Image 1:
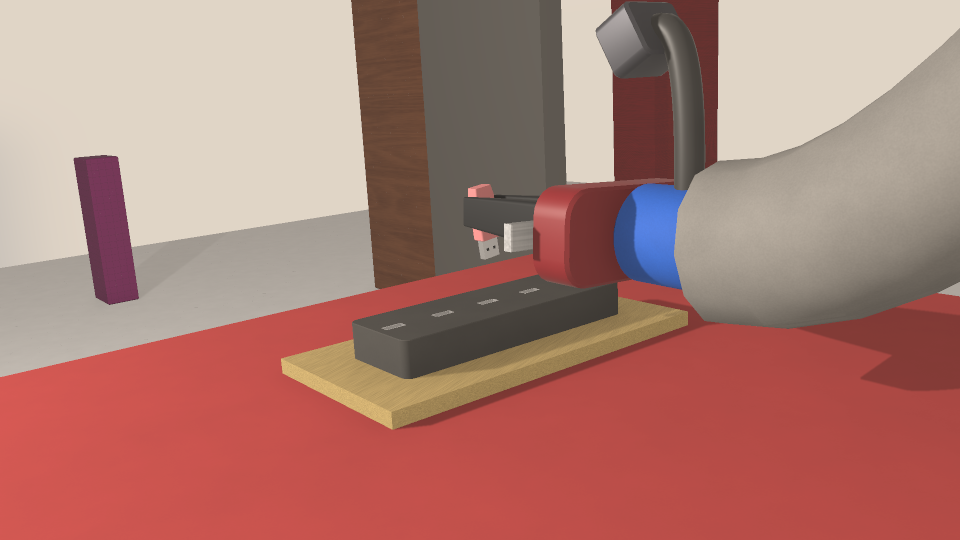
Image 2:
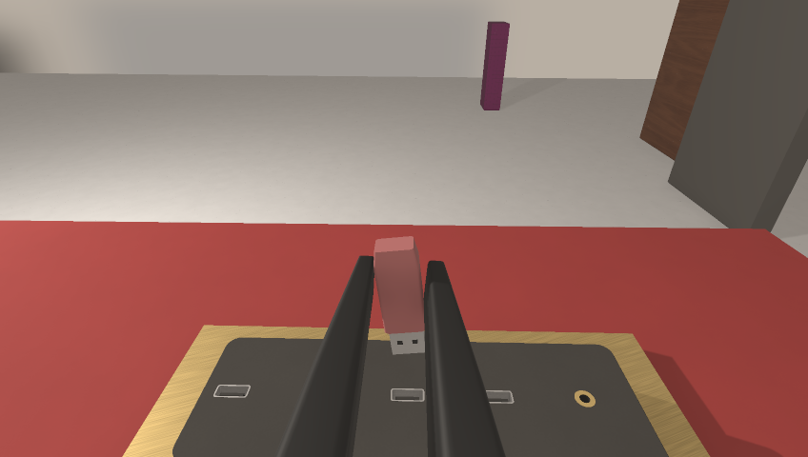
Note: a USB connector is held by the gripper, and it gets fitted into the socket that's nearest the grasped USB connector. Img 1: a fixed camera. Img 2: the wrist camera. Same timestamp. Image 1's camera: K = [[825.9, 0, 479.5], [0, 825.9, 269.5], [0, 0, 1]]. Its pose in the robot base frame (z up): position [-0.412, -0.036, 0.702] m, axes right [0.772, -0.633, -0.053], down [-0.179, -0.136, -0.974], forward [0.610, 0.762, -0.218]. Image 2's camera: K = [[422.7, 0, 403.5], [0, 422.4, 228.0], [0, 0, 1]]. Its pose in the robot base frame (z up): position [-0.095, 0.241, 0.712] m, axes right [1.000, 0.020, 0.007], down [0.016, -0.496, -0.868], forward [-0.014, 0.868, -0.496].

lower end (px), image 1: (490, 256)
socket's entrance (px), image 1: (487, 301)
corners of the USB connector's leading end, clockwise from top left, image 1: (480, 259), (495, 253), (499, 254), (485, 259)
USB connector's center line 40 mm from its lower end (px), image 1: (480, 193)
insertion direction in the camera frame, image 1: [0.05, 0.97, 0.22]
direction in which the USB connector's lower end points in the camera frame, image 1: [0.15, 0.95, 0.28]
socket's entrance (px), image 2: (407, 394)
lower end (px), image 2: (409, 349)
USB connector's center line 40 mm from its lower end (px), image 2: (395, 256)
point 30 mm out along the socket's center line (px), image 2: (408, 340)
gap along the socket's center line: 29 mm
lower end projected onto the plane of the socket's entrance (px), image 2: (408, 403)
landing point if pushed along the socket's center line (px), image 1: (492, 302)

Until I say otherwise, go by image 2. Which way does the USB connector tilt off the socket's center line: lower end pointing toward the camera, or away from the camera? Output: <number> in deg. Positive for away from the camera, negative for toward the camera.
-1

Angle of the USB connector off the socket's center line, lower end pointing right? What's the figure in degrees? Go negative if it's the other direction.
+7

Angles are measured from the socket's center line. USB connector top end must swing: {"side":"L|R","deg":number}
{"side":"R","deg":7}

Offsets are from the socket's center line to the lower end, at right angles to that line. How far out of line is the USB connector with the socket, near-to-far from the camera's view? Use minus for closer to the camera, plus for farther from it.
-4 mm

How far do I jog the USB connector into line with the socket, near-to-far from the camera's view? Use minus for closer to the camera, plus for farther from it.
+4 mm

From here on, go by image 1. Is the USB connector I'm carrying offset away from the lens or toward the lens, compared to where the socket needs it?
It's offset toward the lens.

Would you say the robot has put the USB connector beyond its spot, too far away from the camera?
No
